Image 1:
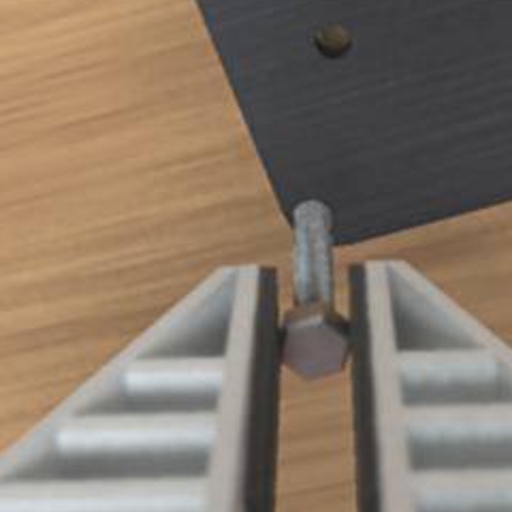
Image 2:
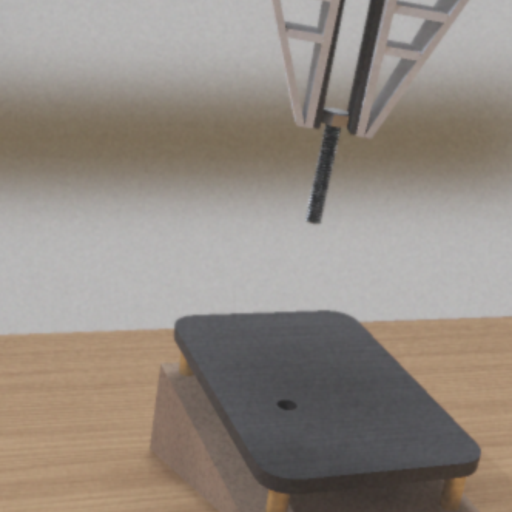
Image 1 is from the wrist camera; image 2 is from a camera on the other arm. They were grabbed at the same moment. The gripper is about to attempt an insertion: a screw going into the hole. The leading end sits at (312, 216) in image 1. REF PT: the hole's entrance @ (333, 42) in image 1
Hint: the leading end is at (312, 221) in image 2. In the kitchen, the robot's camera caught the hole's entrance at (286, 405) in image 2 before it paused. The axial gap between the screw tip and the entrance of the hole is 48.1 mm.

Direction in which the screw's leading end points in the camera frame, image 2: [-0.18, 0.91, 0.37]
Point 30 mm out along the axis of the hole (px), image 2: (302, 294)
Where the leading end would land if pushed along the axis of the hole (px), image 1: (333, 42)
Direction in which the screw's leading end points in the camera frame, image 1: [-0.01, -0.33, 0.94]
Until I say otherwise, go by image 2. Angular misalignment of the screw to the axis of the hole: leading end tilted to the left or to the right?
Left
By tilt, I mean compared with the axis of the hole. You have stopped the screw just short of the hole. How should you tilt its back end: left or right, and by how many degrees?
Left, 4°
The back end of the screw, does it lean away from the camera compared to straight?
Yes
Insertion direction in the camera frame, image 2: [-0.11, 0.90, 0.42]
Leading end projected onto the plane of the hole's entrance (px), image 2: (286, 404)
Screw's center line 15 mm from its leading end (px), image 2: (326, 158)
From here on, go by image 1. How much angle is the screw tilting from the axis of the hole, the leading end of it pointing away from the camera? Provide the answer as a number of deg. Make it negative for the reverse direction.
+3
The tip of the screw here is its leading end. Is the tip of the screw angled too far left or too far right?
Too far left
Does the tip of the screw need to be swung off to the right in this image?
Yes.
